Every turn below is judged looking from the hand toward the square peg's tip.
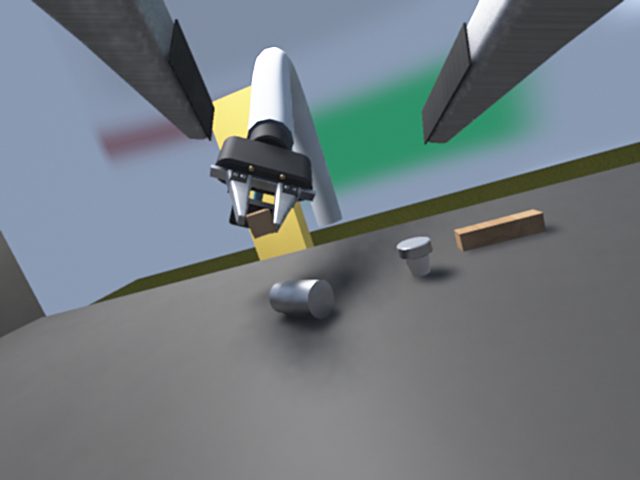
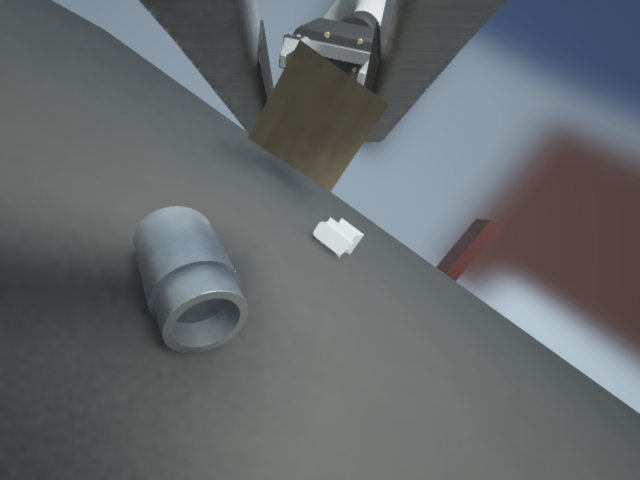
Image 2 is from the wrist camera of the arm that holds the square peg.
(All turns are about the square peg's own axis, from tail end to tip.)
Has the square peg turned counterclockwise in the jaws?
no
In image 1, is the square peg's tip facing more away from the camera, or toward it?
toward
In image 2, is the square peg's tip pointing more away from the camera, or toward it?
away
